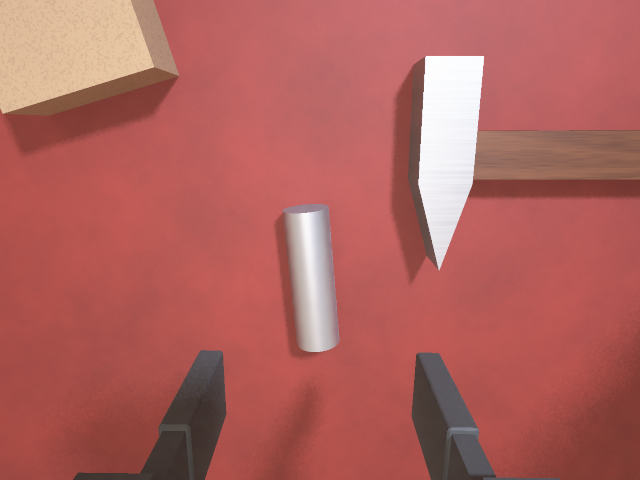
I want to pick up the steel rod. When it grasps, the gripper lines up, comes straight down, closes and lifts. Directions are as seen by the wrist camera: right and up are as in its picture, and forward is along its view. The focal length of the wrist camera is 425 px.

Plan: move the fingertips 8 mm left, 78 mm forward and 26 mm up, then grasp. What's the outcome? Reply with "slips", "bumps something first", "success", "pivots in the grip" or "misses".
misses
